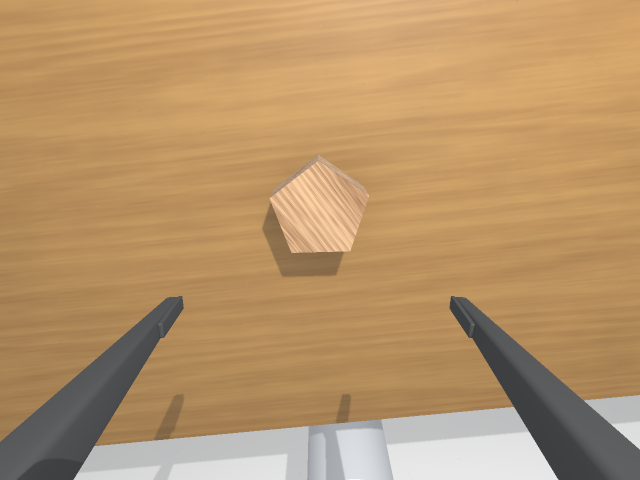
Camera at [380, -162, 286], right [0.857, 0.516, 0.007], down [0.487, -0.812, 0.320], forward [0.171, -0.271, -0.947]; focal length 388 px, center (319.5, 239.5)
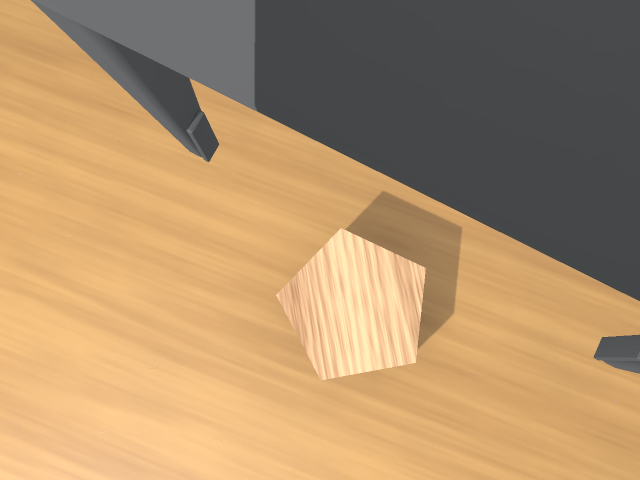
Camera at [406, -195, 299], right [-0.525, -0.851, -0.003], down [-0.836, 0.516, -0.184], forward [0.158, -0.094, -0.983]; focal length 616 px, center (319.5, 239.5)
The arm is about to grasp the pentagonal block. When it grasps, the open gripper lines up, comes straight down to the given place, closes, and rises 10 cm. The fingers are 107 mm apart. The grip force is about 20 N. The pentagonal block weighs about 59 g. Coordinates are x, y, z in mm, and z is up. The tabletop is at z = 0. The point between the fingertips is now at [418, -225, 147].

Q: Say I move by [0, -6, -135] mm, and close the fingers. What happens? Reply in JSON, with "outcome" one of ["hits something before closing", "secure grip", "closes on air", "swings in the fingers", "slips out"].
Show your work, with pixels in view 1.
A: Open fingertips: [239, 221] and [385, 222]
Their height above the table: 12 mm
Way in: clear.
The fingers overlap it by 22 mm from their tips.
Width at the pads: 51 mm
Once gripped, the pads press on it about 20° from head-on.
Weight: about 59 g
Center of mass: [319, 206], 13 mm horizontally from the middle of where it's gripped
The pads can hold that.
Answer: {"outcome": "secure grip"}

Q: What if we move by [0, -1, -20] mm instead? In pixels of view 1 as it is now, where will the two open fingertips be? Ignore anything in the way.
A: [196, 283] and [434, 283]

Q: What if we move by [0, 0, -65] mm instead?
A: [221, 246] and [412, 247]

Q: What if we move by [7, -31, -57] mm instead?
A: [205, 302] and [394, 302]

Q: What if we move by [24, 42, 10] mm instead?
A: [285, 255] and [582, 255]
